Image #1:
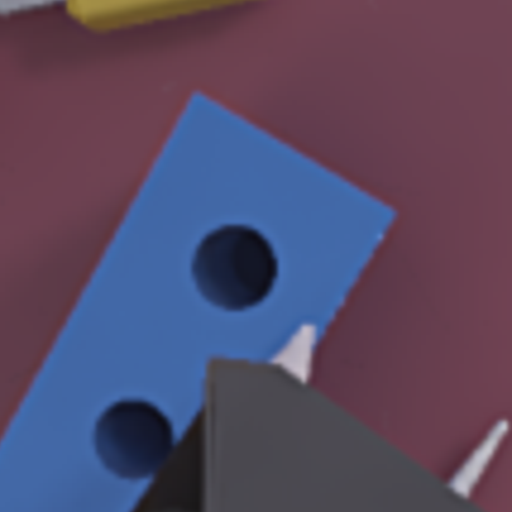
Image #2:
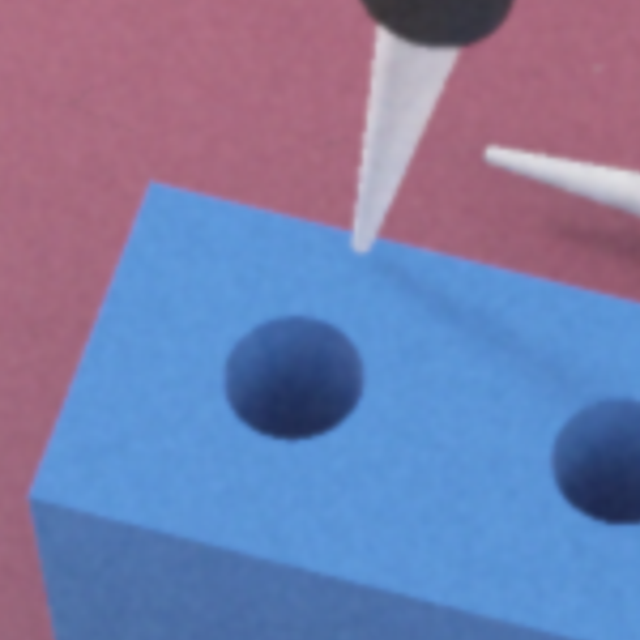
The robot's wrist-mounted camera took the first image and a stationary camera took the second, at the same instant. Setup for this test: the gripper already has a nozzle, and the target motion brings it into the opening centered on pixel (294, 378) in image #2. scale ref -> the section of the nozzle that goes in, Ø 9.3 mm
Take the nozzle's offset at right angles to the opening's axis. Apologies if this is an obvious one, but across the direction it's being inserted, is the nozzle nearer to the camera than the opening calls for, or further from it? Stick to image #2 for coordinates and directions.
further
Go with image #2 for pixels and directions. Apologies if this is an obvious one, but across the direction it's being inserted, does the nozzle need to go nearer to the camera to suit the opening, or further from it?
nearer
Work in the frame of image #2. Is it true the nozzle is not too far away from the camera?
No
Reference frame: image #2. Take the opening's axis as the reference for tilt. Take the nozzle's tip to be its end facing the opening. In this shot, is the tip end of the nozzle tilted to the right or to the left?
It's tilted to the left.
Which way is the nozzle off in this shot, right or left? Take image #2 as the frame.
It's off to the right.
